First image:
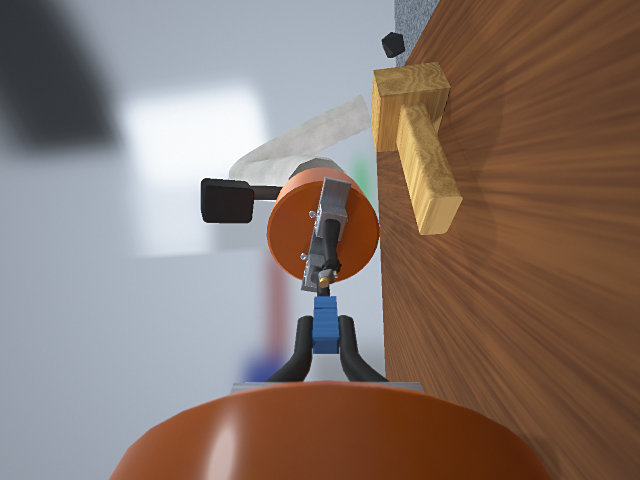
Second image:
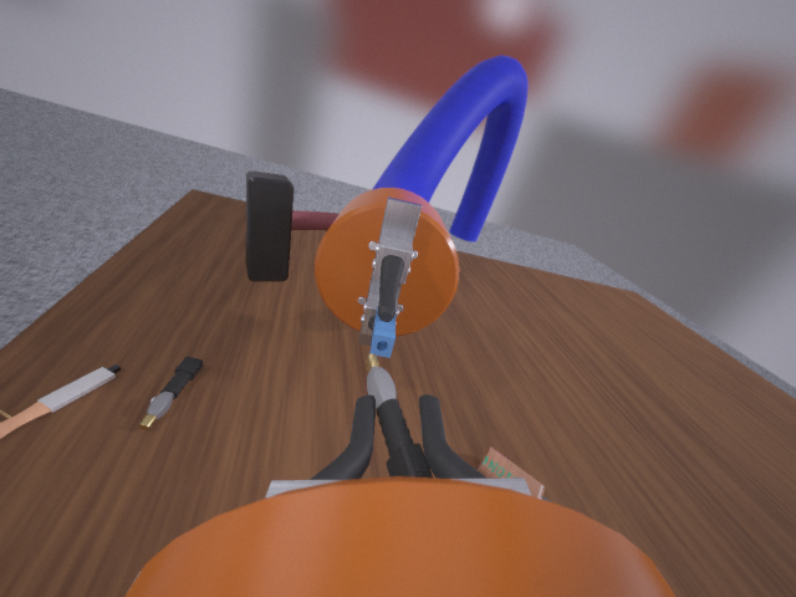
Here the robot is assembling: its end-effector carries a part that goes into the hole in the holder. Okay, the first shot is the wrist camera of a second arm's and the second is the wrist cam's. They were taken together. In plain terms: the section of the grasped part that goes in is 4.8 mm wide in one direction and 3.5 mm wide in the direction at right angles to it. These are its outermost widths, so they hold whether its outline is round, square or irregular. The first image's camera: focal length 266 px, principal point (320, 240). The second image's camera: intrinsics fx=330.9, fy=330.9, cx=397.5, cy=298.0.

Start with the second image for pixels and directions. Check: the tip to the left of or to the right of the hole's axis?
Left
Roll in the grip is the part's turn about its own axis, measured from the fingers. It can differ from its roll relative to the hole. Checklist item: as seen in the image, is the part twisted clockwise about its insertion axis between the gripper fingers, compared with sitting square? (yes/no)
Yes
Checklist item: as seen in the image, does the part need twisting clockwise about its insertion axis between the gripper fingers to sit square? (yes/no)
No
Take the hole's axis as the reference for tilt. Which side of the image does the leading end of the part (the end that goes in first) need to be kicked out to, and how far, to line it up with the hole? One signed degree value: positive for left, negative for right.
-19°
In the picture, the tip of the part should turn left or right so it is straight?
right
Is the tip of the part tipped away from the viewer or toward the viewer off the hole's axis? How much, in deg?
9° toward
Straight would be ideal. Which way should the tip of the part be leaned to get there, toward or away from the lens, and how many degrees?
Away from the lens, 9°
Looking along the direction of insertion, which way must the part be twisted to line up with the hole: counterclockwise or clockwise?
counterclockwise
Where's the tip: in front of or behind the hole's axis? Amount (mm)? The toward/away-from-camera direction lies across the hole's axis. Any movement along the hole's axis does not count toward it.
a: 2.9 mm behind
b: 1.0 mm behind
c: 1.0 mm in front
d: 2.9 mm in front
c
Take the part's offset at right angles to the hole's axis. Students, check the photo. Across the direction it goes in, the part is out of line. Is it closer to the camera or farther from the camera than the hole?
Closer
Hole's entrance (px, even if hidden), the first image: (325, 303)
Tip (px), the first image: (323, 284)
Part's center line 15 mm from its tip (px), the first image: (327, 276)
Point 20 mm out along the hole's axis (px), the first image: (325, 278)
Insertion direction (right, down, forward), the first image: [-0.01, 0.42, -0.91]
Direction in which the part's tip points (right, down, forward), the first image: [-0.13, 0.09, -0.99]
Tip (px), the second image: (370, 358)
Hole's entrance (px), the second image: (382, 346)
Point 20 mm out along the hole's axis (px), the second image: (379, 381)
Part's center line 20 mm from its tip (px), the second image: (386, 404)
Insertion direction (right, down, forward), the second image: [0.00, -0.45, 0.89]
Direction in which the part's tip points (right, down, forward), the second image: [-0.30, -0.59, 0.75]
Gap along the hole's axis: 9.4 mm
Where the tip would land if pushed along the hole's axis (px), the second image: (372, 343)
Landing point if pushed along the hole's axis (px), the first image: (323, 296)
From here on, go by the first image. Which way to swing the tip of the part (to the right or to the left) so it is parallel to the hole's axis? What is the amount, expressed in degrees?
7° right
